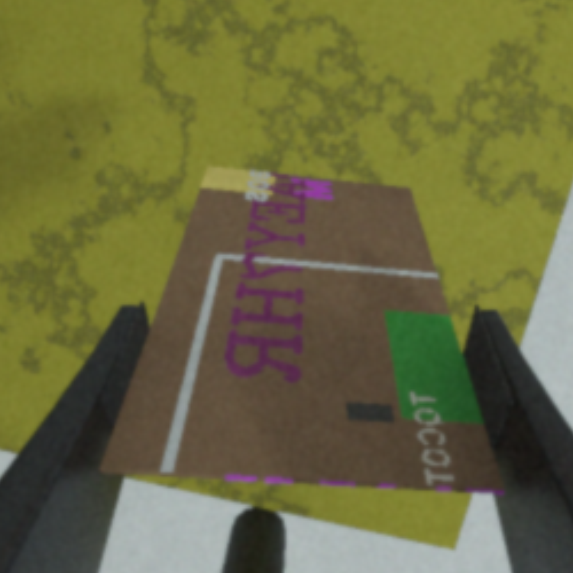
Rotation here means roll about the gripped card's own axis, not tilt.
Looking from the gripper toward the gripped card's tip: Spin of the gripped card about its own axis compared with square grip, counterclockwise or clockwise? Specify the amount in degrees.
6 deg clockwise
